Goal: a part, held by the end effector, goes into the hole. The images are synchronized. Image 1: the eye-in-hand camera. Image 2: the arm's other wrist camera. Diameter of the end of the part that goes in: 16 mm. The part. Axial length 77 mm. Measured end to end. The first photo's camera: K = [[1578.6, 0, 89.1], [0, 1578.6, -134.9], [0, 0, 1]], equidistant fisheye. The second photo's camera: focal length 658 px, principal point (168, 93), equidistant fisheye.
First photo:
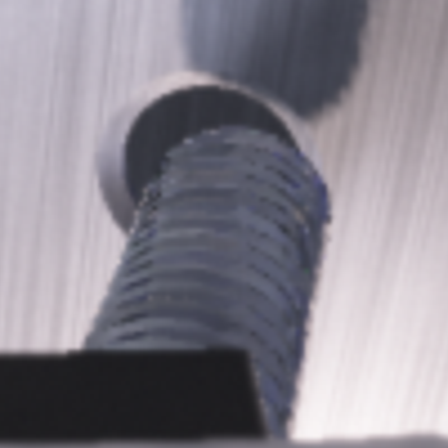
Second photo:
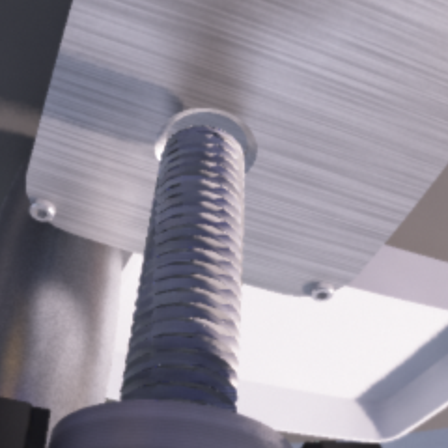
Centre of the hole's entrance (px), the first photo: (209, 177)
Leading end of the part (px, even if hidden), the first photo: (239, 208)
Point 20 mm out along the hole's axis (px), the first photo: (158, 289)
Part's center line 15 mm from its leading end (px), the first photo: (213, 298)
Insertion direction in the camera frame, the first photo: [0.26, -0.26, 0.93]
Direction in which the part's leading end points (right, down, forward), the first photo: [0.21, -0.26, 0.94]
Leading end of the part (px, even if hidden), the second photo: (202, 157)
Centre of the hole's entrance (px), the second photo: (206, 149)
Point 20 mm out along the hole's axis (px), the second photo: (198, 221)
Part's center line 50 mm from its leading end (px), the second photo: (179, 385)
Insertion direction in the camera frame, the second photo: [0.11, -0.58, 0.81]
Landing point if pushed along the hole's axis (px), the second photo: (205, 133)
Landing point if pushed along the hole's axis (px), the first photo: (253, 170)
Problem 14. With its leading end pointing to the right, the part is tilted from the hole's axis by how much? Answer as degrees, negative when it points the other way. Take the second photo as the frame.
0
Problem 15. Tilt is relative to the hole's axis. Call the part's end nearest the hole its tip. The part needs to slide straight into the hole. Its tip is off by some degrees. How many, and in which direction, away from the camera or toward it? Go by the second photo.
3 degrees, away from the camera.
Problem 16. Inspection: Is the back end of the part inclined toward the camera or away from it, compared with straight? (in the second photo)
The back end is inclined 3° toward the camera.
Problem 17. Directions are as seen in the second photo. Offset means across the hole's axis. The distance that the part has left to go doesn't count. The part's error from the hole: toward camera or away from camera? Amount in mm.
Toward camera, 4.1 mm.
